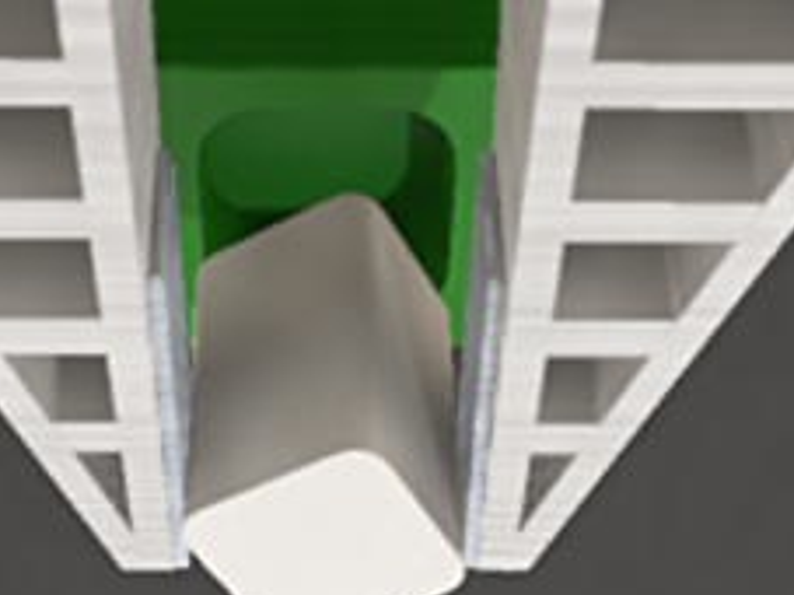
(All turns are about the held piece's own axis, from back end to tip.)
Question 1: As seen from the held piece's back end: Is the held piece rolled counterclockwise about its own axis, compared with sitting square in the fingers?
yes
